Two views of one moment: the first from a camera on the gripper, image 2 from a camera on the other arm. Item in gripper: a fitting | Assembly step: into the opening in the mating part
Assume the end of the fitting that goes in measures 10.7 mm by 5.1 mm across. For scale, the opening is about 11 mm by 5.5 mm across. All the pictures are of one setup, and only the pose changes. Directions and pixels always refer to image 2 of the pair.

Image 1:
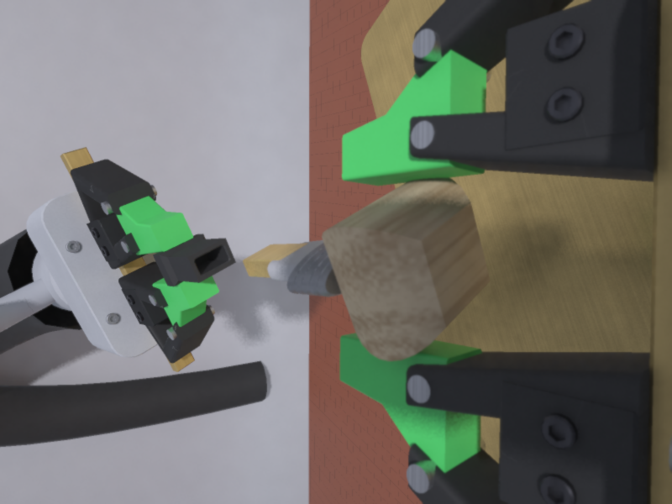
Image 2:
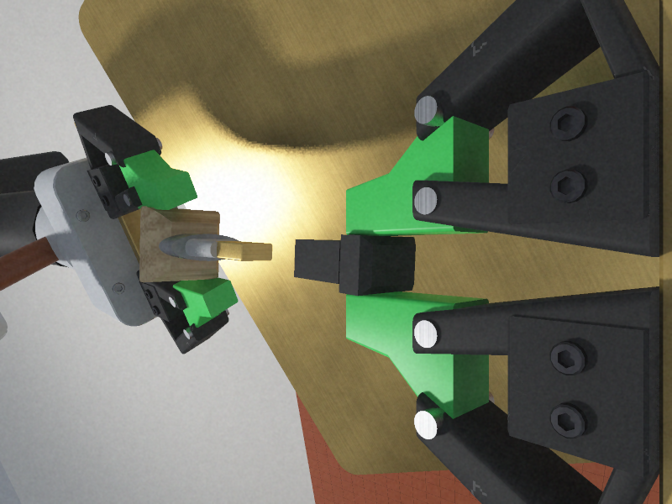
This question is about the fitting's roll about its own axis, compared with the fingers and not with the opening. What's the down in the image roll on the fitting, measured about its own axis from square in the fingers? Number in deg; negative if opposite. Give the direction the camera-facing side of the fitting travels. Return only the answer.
-25

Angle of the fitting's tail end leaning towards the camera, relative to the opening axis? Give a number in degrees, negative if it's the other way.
0

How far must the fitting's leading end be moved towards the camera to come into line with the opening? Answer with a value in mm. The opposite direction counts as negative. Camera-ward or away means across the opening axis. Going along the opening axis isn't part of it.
+0.2

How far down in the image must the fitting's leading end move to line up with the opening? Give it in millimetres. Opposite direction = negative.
-0.1
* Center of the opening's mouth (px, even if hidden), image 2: (317, 257)
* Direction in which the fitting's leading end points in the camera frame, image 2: [0.69, 0.05, -0.72]
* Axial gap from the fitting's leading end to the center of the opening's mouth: 26.4 mm

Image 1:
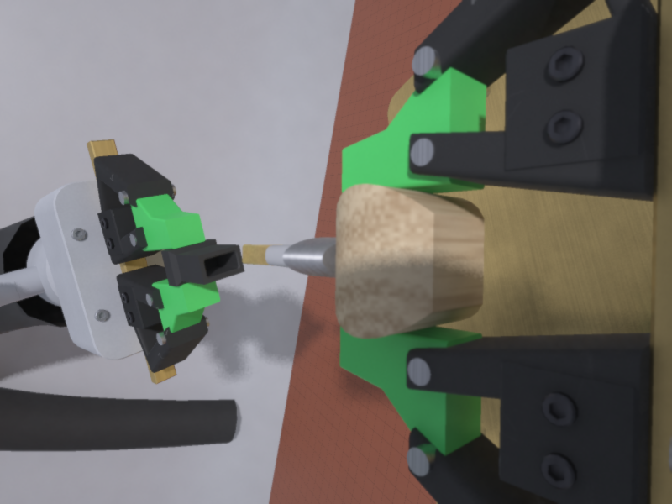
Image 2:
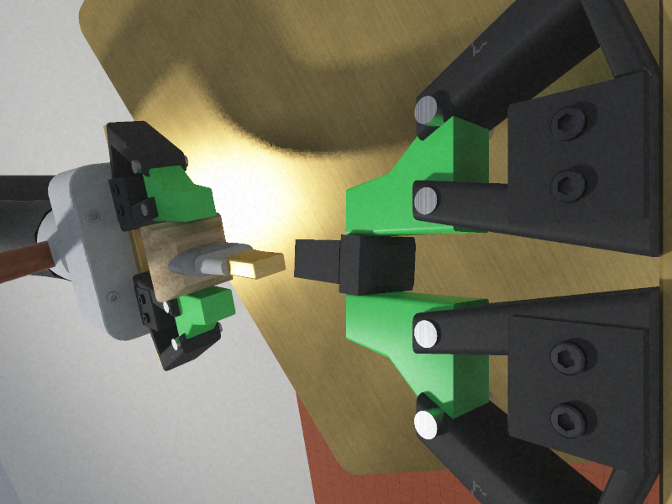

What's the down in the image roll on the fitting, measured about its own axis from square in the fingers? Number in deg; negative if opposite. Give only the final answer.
0

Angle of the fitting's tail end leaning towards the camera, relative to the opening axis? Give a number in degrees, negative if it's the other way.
0

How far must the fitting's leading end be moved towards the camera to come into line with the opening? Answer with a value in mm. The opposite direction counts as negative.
+0.7

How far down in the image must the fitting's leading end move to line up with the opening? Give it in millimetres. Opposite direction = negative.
-3.6
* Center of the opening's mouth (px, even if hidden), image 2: (317, 257)
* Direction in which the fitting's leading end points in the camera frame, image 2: [0.69, 0.05, -0.73]
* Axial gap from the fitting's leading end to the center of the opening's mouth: 20.2 mm

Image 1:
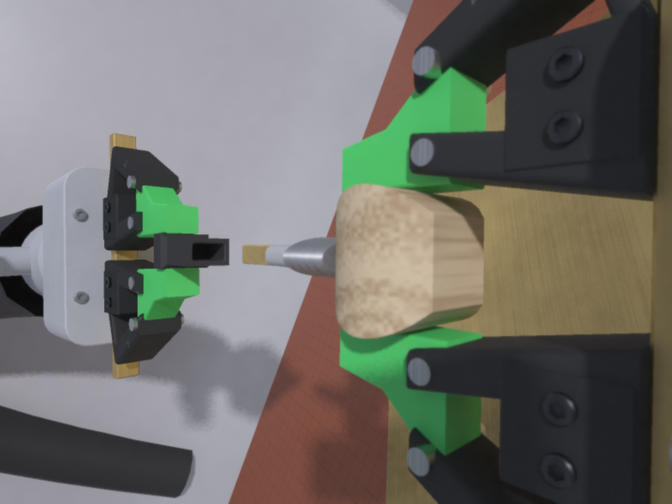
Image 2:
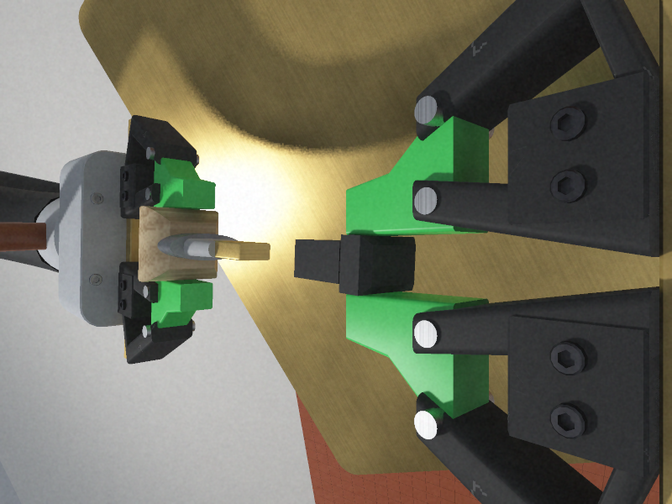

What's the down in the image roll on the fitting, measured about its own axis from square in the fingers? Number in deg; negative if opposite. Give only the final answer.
0

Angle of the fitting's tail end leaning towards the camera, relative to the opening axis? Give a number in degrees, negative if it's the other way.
0

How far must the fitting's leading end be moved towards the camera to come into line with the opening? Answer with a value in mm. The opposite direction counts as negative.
0.0

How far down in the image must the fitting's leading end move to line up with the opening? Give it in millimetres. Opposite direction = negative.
0.0
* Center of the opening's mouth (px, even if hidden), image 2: (317, 257)
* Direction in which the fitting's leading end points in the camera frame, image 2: [0.69, 0.05, -0.73]
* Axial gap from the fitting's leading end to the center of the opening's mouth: 27.3 mm
